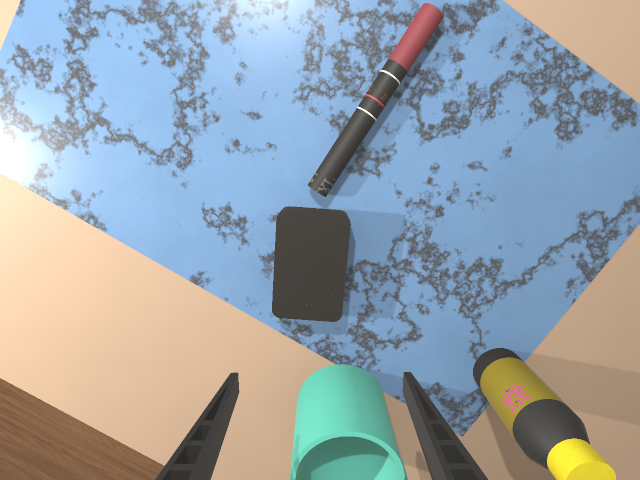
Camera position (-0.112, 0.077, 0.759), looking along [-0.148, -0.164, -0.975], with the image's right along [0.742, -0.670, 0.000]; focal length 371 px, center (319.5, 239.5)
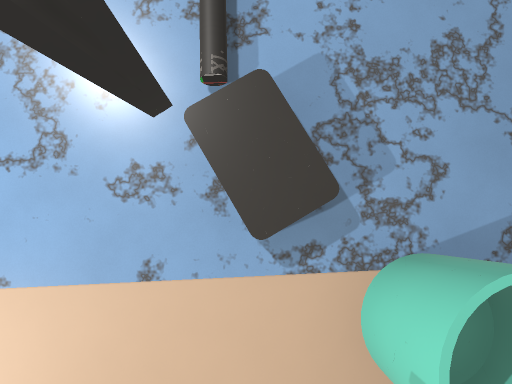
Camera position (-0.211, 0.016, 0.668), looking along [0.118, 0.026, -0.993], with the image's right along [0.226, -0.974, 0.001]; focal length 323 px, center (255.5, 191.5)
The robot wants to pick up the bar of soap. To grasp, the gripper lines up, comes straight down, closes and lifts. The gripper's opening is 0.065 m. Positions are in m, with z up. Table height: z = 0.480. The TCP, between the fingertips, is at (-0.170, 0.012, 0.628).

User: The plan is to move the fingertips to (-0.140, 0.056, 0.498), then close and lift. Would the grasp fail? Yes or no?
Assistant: Yes
